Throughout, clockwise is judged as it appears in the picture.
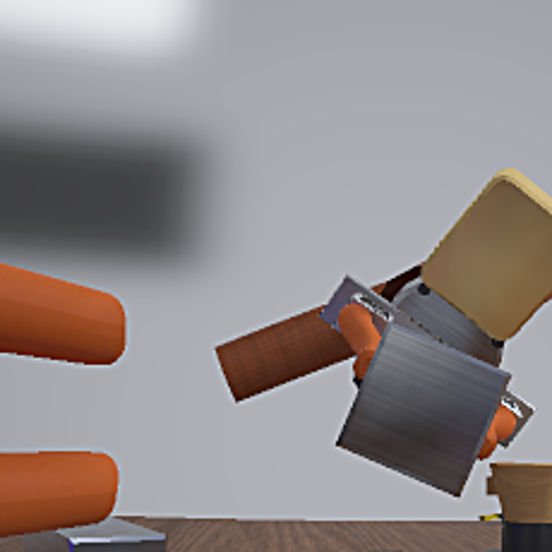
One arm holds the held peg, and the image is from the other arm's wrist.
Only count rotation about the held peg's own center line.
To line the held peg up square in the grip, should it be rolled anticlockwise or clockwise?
clockwise
